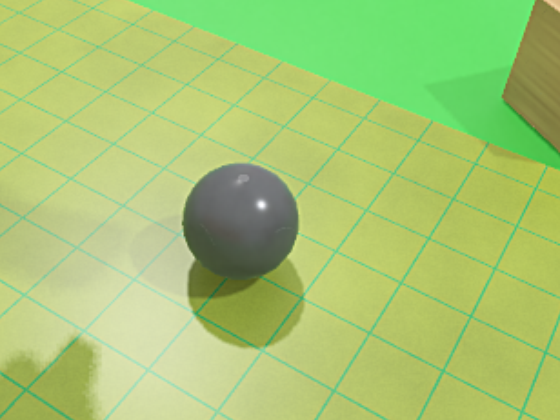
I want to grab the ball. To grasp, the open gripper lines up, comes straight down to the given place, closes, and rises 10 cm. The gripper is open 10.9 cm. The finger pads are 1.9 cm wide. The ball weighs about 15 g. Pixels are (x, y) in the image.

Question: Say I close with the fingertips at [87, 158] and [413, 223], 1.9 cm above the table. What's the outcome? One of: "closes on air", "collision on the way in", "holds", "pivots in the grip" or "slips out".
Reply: holds
